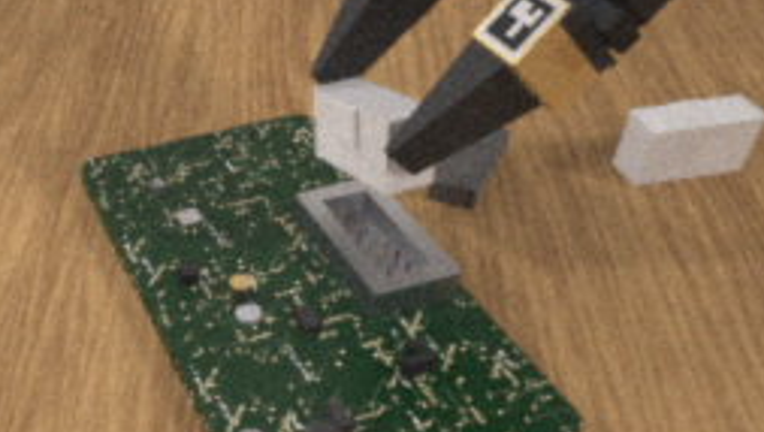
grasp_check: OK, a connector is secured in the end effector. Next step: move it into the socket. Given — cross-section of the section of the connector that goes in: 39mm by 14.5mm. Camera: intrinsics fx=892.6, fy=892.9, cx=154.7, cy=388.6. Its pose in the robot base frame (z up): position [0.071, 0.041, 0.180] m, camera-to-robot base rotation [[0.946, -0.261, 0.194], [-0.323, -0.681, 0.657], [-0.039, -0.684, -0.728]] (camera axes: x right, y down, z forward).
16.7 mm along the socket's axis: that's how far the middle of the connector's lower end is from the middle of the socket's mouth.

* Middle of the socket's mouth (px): [374, 230]
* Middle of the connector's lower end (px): [370, 168]
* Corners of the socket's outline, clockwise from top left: [322, 200], [365, 189], [432, 264], [384, 276]
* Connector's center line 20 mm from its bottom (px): [371, 99]
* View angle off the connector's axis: 69°
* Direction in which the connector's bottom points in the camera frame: [0.12, 0.82, 0.56]
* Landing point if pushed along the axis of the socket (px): [363, 216]
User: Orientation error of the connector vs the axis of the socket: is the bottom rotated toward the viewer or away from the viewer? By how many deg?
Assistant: Toward, 11°
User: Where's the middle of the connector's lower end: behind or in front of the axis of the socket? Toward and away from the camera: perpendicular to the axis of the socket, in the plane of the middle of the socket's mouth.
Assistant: Behind
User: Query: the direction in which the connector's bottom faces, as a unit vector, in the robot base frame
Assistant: [0.01, -0.23, -0.97]
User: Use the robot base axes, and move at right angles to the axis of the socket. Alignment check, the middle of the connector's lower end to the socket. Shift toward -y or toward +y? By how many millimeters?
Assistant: -y, 7.6 mm
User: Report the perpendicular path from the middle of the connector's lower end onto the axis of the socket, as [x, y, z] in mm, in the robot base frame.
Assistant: [-0.2, -7.6, 0.0]
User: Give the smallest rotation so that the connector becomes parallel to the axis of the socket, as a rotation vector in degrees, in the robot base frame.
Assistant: [13, 1, 0]
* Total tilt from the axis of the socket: 13°
